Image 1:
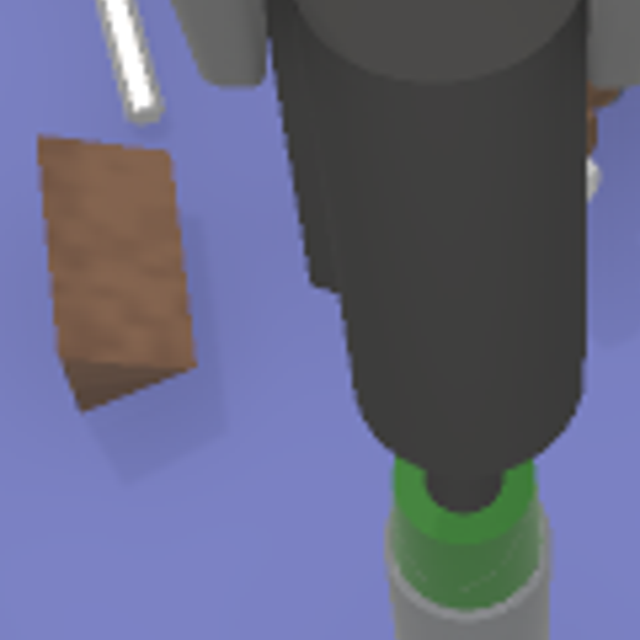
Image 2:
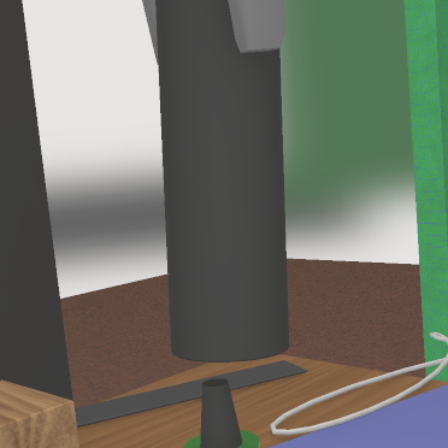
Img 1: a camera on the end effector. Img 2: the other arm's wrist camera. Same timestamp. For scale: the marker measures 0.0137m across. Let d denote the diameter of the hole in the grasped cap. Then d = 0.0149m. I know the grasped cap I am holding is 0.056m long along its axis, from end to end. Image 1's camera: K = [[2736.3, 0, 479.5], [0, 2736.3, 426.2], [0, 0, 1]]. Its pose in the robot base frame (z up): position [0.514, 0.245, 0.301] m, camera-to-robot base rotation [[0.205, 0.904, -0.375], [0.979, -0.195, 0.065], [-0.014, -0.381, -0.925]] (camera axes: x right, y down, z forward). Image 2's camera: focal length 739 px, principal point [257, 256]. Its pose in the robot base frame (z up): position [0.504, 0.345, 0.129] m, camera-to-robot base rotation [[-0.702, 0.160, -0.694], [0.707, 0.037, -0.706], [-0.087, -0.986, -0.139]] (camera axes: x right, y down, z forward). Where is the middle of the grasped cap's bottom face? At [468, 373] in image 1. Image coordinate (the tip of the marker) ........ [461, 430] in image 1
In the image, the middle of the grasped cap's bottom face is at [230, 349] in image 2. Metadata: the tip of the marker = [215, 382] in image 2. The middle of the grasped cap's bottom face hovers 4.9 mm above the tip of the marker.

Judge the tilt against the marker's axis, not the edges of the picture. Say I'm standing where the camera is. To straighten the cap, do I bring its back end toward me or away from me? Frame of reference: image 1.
Toward

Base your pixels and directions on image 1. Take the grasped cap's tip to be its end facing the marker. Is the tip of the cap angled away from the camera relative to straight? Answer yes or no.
no

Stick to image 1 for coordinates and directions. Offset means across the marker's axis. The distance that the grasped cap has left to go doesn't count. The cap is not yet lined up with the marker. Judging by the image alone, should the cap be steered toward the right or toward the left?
Toward the left

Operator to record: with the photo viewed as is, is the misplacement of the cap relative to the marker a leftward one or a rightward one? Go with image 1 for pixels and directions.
Rightward

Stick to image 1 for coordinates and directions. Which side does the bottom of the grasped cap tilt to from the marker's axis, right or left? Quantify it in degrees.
1° right

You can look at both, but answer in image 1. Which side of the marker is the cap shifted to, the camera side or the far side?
The far side, 3 mm.
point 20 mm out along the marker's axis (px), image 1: [456, 329]
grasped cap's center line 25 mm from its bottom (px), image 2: [224, 192]
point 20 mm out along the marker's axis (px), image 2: [202, 258]
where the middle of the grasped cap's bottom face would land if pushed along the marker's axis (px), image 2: [233, 378]
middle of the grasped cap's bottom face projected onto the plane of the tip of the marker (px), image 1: [469, 397]

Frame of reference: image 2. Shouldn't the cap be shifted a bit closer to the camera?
Yes

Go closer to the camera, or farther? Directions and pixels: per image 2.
Closer.
